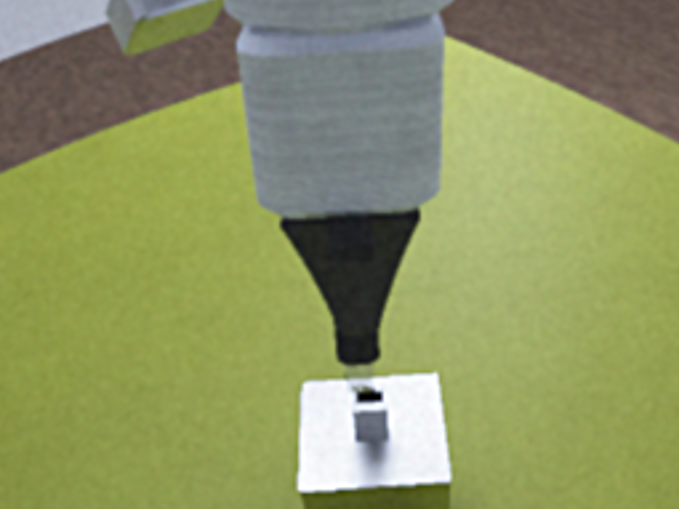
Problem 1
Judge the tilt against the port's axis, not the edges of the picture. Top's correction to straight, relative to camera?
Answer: 11° toward the camera.
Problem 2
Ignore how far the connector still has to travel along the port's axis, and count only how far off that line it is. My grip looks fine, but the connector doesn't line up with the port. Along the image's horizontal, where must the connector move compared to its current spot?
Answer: To the right of it.
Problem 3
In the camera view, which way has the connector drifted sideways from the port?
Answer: To the left
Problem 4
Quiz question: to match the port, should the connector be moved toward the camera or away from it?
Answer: Away from it
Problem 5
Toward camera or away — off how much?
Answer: 5.2 mm toward the camera.
